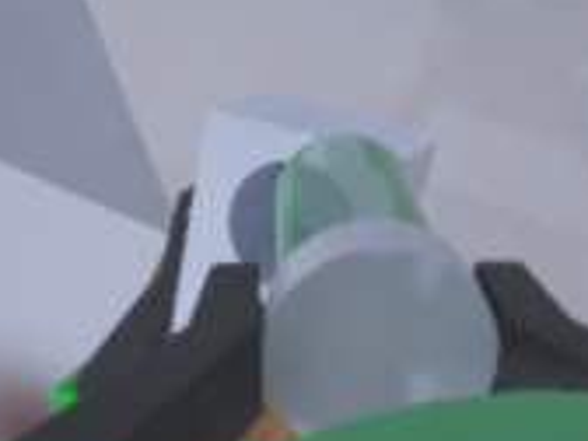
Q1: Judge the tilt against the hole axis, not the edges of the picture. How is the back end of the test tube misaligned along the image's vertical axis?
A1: Tilted down
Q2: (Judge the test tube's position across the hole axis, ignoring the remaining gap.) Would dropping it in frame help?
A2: Yes
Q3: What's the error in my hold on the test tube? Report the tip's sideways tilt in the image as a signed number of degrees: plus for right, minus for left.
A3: -21°
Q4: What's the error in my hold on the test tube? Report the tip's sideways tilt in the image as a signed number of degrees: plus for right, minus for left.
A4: -21°
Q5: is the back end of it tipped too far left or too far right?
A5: right
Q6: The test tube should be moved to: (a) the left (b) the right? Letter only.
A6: a
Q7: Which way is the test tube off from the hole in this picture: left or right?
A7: right
